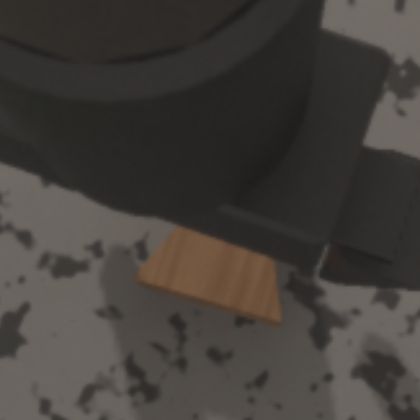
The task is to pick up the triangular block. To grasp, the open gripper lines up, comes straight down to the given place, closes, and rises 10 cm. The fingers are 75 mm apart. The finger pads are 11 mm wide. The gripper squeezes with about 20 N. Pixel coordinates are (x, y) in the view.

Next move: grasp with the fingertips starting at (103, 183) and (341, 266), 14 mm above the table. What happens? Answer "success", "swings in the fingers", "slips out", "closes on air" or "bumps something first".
success
